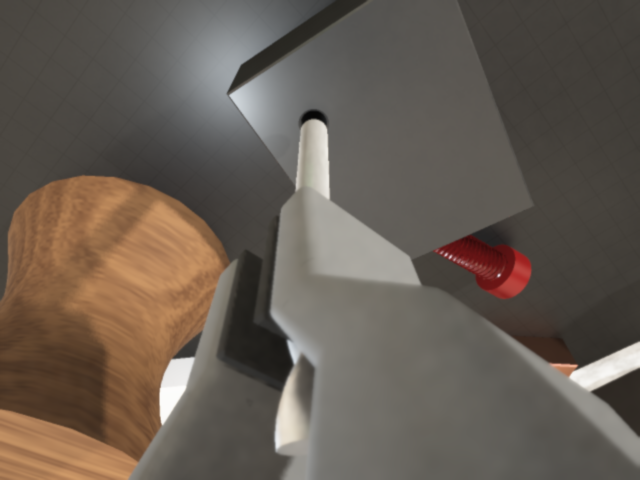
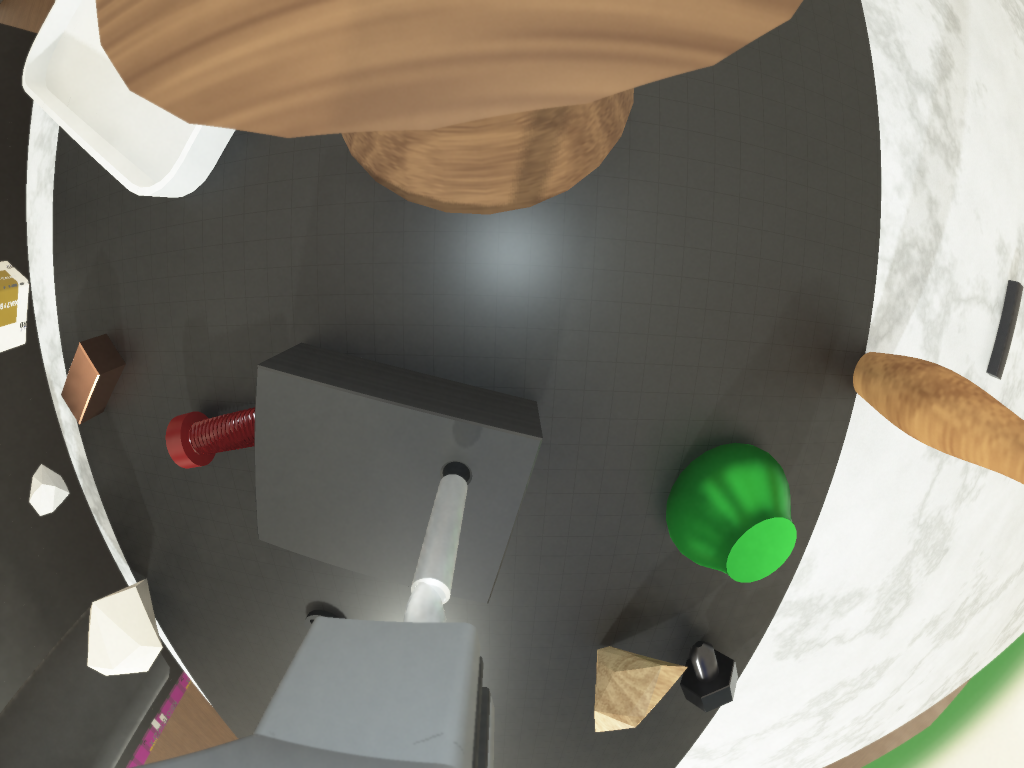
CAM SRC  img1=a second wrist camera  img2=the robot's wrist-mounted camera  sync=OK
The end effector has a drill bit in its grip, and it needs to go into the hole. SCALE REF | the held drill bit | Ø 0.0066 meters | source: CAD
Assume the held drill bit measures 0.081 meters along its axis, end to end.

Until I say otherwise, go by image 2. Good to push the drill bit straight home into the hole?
Yes. It's lined up and straight, so push it straight in.
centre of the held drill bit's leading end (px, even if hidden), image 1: [313, 131]
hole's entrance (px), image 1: [313, 123]
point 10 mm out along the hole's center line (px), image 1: [313, 140]
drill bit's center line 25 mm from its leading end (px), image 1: [312, 180]
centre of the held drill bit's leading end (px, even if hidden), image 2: [453, 485]
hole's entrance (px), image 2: [456, 474]
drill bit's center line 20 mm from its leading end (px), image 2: [442, 536]
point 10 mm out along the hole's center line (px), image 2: [451, 496]
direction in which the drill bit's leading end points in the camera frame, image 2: [-0.01, -0.30, 0.96]
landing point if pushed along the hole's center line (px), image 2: [456, 475]
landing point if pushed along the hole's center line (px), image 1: [314, 123]
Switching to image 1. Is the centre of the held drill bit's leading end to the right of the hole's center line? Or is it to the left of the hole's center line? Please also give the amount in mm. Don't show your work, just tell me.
0 mm
